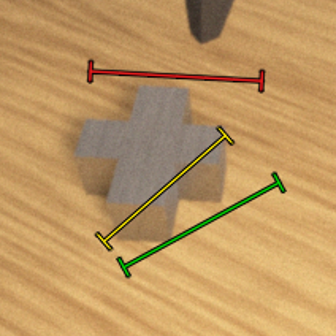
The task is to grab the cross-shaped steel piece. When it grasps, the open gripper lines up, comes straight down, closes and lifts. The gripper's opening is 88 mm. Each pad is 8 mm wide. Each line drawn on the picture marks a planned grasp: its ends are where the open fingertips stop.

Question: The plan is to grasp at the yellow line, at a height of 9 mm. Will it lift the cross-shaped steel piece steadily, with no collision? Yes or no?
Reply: Yes
